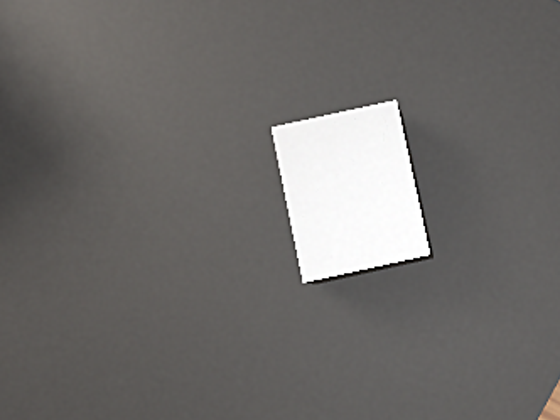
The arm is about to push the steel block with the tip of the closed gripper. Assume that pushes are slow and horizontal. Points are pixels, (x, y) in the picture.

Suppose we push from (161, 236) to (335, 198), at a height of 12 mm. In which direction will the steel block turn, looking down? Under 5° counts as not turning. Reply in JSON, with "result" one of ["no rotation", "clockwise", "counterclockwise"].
{"result": "no rotation"}
